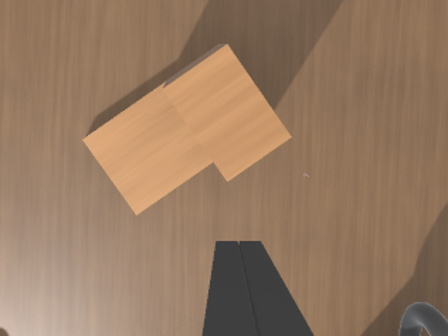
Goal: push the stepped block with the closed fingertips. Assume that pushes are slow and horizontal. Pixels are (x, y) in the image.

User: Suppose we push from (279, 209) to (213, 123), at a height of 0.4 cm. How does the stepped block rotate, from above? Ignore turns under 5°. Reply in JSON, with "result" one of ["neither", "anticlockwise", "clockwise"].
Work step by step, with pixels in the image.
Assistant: In the image, it goes mostly up.
The center of mass is at (206, 114). Projected to the push's height, it's at (204, 109).
The push's line passes through the center of mass.
Pushing up, through the center of mass, slides it with almost no turn.
Answer: {"result": "neither"}
